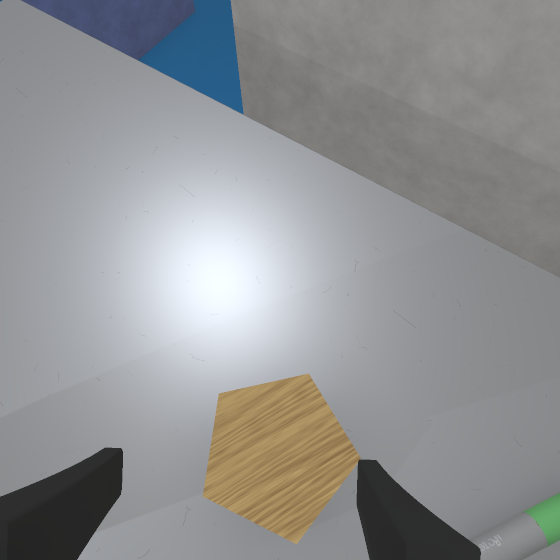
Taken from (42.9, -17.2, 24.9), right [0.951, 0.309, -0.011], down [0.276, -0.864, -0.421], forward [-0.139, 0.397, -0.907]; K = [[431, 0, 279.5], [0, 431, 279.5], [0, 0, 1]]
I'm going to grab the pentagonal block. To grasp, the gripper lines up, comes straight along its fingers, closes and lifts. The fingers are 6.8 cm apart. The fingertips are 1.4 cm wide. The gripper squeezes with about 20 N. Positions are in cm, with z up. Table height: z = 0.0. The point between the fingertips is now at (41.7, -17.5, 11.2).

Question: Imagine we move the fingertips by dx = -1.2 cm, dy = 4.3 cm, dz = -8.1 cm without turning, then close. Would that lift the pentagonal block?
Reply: No
